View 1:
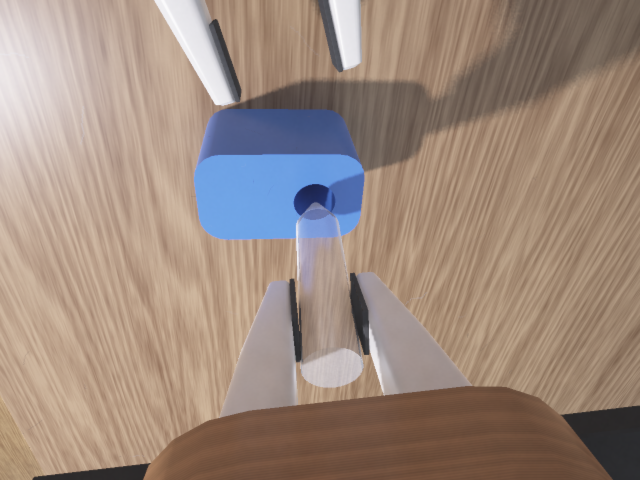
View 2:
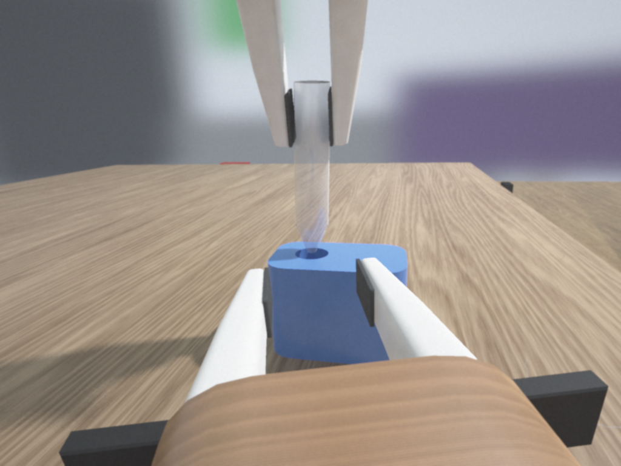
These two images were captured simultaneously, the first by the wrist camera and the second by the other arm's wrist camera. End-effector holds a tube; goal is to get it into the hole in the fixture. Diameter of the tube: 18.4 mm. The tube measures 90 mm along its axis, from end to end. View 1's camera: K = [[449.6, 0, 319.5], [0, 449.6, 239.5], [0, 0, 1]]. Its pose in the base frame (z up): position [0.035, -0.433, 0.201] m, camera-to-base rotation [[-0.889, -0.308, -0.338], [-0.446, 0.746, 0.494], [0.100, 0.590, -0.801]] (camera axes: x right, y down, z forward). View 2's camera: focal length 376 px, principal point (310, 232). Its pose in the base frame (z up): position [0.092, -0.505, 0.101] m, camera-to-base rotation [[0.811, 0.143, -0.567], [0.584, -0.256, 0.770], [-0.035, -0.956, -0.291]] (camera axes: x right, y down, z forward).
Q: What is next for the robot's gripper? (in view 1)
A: Tilt the tube's back end 2° right, pivoting on its tip. Move the tube 2.3 mm towards the camera. Then push it straight in.
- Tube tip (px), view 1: (315, 206)
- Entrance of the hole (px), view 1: (314, 202)
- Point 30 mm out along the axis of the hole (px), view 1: (321, 241)
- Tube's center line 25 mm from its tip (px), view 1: (318, 239)
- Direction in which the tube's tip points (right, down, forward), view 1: [-0.06, -0.59, 0.81]
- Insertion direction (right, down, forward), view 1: [-0.10, -0.59, 0.80]
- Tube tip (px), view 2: (311, 251)
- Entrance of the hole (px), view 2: (311, 253)
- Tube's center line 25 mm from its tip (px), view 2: (311, 208)
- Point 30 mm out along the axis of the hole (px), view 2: (309, 201)
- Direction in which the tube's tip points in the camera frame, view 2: [0.00, 0.95, 0.30]
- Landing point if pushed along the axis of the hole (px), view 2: (311, 252)
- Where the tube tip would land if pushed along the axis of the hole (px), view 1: (315, 206)
